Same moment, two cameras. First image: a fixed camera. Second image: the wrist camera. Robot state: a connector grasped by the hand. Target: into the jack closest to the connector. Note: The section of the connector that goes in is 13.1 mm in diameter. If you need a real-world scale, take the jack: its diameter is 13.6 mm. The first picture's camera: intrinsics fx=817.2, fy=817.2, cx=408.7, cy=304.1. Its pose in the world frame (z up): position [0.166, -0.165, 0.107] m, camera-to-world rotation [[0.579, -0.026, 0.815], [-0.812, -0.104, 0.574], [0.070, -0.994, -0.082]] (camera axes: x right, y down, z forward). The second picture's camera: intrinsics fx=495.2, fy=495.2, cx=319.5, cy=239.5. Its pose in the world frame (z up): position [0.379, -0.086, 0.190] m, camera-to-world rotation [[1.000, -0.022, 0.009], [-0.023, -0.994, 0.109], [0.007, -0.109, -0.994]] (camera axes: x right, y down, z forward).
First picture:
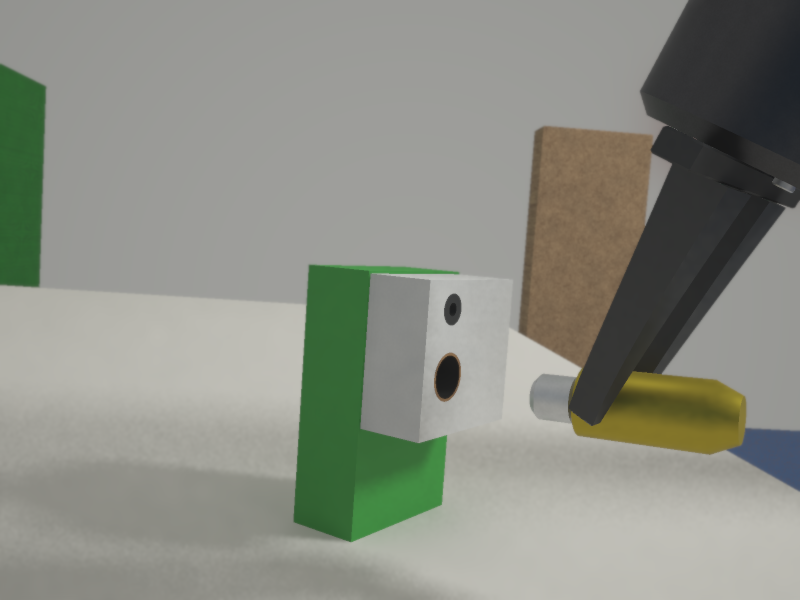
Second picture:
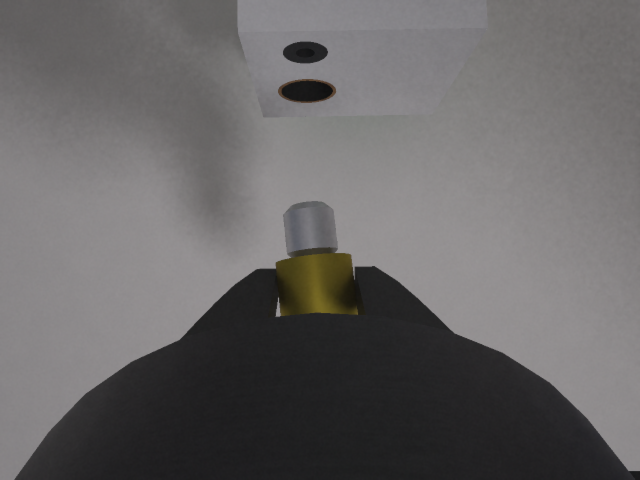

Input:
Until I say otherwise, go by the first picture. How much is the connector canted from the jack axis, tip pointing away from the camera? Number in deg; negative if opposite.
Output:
-4
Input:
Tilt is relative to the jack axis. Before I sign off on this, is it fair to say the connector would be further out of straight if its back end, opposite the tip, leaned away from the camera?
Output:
Yes
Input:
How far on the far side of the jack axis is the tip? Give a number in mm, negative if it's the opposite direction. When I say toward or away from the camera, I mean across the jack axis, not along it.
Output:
-0.4
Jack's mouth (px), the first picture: [447, 377]
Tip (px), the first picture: [535, 395]
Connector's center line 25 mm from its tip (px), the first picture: [622, 406]
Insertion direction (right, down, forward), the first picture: [-0.81, -0.10, 0.57]
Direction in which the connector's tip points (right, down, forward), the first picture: [-0.86, -0.06, 0.50]
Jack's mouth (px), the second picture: [307, 91]
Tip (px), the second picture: [307, 205]
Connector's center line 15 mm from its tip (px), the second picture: [313, 263]
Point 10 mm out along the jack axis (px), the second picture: [307, 128]
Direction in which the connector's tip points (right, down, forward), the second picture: [-0.11, -0.98, 0.15]
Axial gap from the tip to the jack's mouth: 30.3 mm
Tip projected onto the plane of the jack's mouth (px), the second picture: [305, 92]
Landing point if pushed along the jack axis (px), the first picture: [446, 379]
